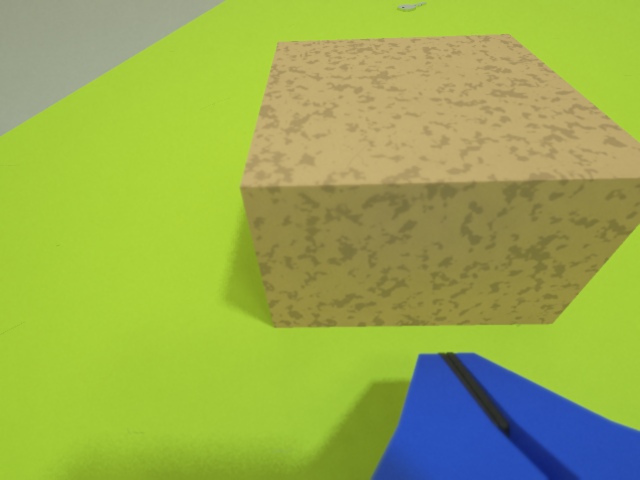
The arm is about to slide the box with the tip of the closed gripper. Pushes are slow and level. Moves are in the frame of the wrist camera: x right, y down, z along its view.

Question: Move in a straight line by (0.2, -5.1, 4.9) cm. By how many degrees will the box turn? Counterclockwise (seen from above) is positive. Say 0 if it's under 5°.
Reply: 0
